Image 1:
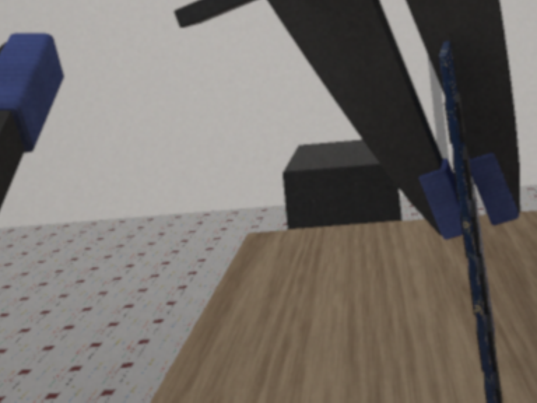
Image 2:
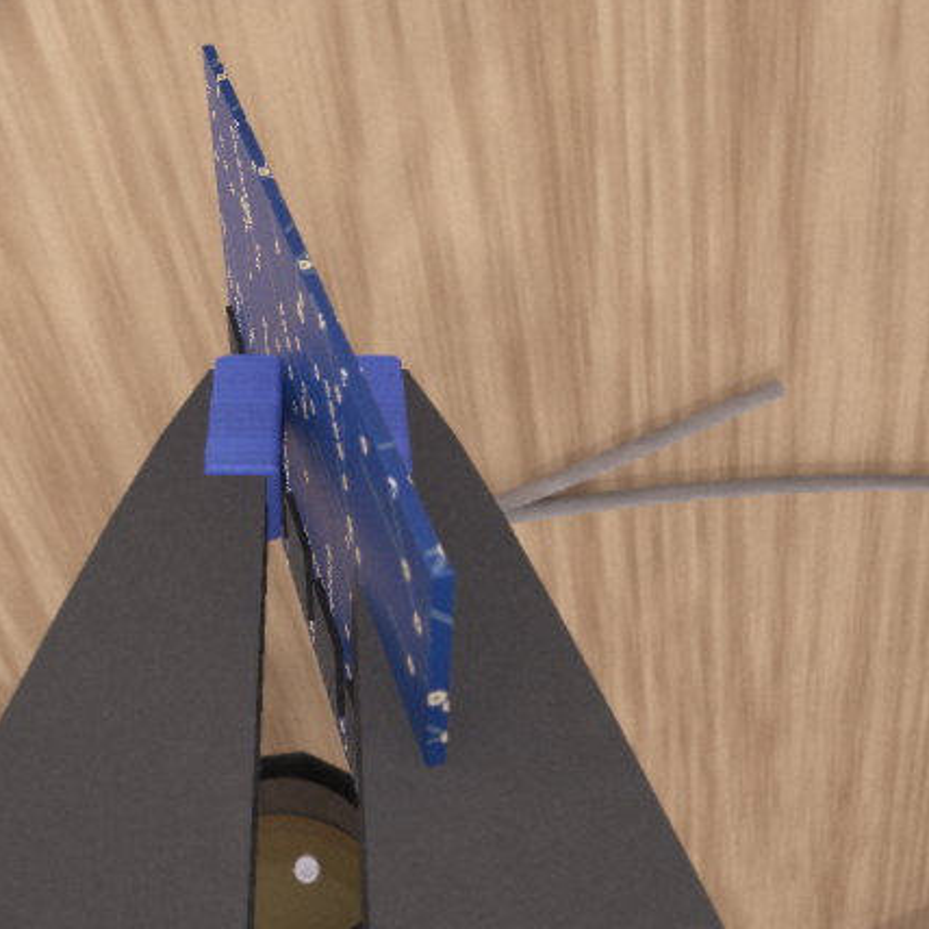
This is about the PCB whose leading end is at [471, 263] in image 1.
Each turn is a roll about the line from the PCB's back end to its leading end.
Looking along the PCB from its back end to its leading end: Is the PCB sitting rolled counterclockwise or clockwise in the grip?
counterclockwise
